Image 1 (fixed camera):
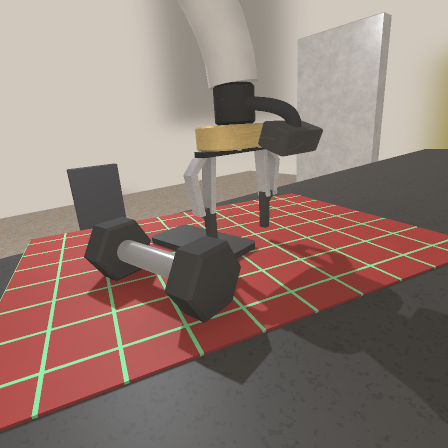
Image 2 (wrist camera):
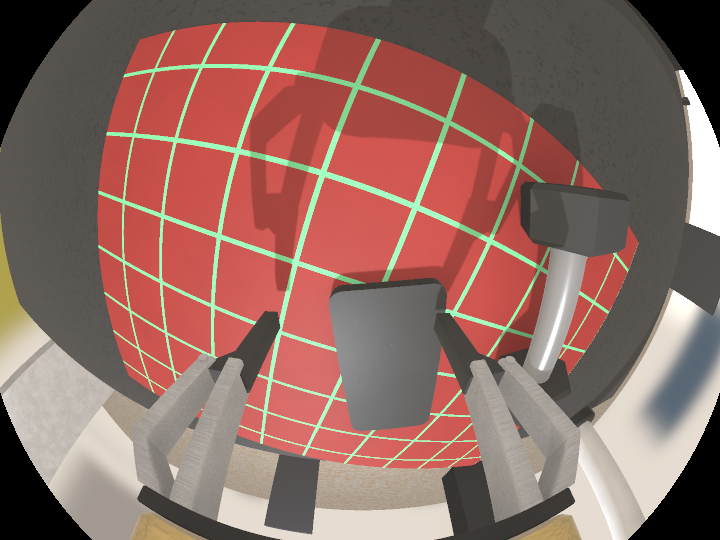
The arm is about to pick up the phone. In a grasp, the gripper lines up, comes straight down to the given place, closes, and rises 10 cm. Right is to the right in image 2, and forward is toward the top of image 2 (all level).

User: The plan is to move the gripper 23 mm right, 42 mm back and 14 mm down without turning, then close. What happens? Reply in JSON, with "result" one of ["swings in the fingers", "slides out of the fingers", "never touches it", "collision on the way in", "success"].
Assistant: {"result": "success"}

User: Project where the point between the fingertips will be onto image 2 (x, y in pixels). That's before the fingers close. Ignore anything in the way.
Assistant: [390, 361]

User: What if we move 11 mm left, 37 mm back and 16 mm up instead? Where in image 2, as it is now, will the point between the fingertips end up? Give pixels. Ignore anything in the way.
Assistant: [337, 389]

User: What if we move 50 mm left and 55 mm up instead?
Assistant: [228, 392]
